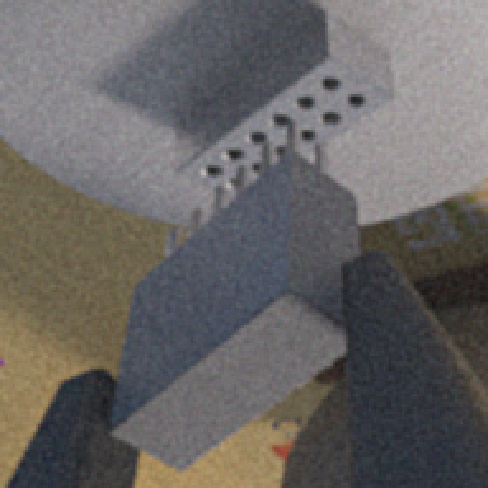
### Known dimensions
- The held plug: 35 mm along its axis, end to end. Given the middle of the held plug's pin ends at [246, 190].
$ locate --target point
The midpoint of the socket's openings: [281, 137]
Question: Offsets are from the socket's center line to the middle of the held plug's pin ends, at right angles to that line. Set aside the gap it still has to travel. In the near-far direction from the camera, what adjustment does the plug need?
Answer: Move it farther from the camera.
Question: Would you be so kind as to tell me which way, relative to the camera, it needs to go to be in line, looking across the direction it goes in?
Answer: Away from the camera
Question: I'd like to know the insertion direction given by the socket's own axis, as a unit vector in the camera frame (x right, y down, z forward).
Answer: [-0.05, -0.73, 0.68]
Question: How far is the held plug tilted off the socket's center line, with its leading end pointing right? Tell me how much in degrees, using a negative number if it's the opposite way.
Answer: 3
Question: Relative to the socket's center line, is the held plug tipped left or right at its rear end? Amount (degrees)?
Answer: Left, 3°
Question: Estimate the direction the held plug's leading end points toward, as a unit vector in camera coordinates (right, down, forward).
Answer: [0.00, -0.56, 0.83]
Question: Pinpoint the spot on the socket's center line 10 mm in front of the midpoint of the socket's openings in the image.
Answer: [283, 191]
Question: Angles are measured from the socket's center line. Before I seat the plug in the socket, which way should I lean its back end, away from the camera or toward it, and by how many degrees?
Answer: Away from the camera, by 13 degrees.
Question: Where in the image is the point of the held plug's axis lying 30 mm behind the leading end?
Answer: [233, 357]
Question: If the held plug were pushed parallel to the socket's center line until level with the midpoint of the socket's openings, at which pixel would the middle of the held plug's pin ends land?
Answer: [245, 129]
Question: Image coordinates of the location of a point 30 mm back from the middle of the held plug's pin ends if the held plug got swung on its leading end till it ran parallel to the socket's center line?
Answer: [248, 391]
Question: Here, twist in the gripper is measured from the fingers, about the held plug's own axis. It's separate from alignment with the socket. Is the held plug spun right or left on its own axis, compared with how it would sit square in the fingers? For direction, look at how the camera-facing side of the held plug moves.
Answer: Left
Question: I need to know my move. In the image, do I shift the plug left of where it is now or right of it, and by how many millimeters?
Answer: Right of it, 5.2 mm
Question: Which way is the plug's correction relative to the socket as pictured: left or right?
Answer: Right
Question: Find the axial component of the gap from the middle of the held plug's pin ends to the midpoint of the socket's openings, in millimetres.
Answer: 11.2 mm
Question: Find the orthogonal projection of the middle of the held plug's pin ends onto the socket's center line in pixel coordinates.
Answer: [284, 198]
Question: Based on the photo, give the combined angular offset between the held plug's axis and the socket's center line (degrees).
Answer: 13°
